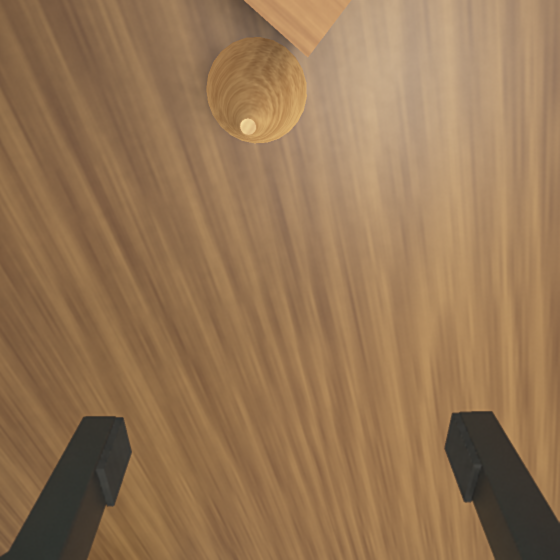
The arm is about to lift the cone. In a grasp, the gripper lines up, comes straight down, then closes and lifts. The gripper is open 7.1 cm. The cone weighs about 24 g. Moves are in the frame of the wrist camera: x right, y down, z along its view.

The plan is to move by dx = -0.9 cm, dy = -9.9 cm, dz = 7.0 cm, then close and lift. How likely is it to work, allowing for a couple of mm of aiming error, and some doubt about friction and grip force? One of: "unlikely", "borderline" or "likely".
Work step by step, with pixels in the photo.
Open fingertips: (164, 104) and (358, 100)
Their height above the table: 4.3 cm
Way in: clear.
The fingers overlap it by 2.3 cm from their tips.
Width at the pads: 1.7 cm
Once gripped, the pads press on it about 15° from head-on.
Weight: about 24 g
Center of mass: (254, 100), 0.3 cm horizontally from the middle of where it's gripped
The pads can hold that.
Answer: likely

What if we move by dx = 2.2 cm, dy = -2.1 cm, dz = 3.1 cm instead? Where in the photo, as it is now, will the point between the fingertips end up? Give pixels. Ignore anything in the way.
(361, 324)

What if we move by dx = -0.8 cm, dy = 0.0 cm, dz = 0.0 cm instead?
(252, 432)
